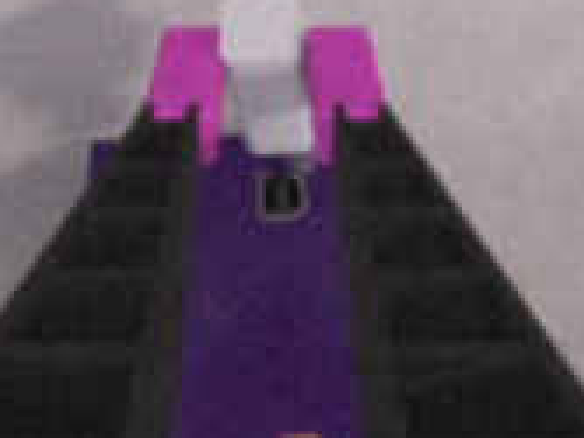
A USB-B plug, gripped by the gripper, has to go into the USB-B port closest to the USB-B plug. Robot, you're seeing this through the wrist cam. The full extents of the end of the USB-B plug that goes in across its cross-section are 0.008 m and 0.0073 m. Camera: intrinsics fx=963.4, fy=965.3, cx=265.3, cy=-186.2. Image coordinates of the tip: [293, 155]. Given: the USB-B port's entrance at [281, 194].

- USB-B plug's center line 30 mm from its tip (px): [263, 46]
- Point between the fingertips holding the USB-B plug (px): [265, 46]
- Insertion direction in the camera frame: [0.00, 0.79, 0.62]
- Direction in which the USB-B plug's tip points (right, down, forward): [0.16, 0.76, 0.63]
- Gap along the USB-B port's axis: 27 mm
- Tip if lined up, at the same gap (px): [283, 111]
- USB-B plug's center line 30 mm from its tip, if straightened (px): [296, 39]
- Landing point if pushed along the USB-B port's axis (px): [290, 238]

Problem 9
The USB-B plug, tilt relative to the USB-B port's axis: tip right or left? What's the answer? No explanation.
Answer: Right

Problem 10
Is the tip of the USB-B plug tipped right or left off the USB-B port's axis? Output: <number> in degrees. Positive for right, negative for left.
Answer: 9

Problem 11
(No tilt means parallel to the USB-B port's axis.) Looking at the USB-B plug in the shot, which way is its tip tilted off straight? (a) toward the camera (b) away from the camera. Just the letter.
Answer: b

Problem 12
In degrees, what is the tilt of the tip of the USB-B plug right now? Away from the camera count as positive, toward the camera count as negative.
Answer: +2°

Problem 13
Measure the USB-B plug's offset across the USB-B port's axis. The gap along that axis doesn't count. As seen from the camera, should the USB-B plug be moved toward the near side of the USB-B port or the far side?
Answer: far

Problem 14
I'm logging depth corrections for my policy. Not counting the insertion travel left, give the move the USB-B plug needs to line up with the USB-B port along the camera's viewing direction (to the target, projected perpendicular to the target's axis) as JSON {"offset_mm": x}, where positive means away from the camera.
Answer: {"offset_mm": 8}

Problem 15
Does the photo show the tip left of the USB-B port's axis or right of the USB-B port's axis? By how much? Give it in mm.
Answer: Right, 2 mm

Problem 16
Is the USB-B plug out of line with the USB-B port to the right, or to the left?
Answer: right
